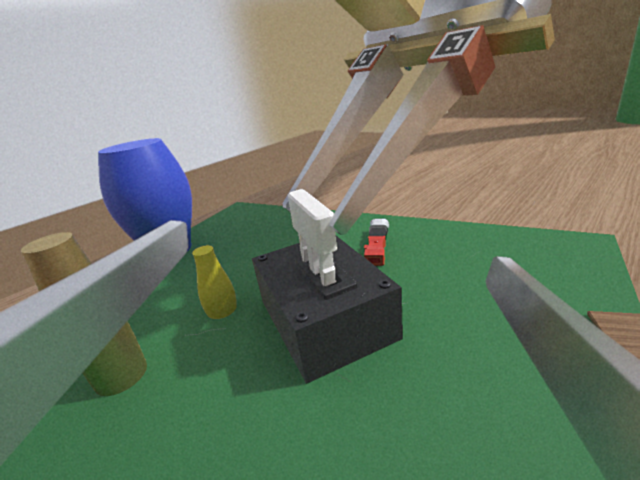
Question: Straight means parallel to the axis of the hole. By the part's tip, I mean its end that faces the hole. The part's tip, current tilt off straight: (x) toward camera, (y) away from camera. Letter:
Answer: y

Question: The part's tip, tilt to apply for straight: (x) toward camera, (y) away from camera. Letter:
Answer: x

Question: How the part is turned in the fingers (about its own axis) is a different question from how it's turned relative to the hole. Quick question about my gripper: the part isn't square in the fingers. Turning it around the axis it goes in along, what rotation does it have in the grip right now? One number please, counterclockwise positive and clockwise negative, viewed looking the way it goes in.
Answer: -13°

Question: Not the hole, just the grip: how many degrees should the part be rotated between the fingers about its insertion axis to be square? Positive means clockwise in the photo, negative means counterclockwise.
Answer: -13°

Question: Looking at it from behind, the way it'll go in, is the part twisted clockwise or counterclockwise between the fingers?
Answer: clockwise

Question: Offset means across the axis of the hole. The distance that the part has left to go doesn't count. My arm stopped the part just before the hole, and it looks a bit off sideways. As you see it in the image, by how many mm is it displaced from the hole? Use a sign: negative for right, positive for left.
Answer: +2 mm

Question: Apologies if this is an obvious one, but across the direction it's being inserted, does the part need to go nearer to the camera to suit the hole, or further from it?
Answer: further

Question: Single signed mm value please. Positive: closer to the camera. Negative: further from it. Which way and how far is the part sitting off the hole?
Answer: 5
